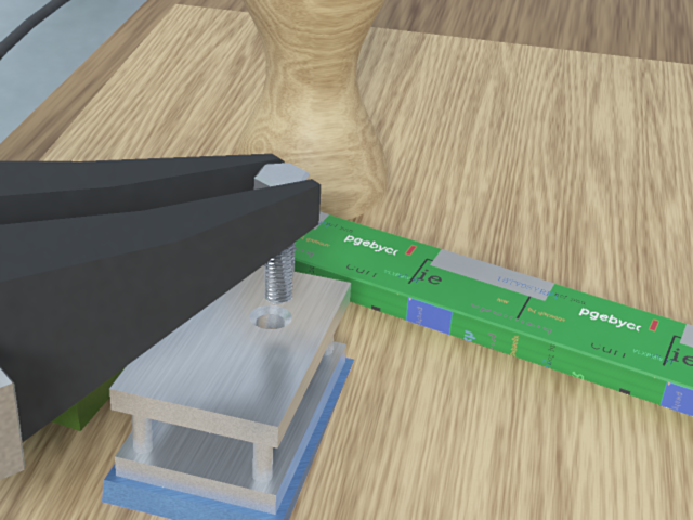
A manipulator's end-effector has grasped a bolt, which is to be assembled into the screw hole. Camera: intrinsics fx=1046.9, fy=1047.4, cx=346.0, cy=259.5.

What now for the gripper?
Move the bolt 2 mm left and 3 mm to the far side. Then slide it straight in.
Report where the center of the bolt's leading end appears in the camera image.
(278, 296)
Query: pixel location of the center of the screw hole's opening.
(270, 317)
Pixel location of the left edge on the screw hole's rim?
(255, 316)
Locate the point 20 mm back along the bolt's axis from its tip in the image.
(280, 233)
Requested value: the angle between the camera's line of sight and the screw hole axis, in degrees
55
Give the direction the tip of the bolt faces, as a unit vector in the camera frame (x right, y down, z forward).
[-0.06, 0.85, 0.52]
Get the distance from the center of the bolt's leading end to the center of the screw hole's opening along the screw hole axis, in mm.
9
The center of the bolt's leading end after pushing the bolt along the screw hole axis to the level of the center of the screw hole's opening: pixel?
(277, 323)
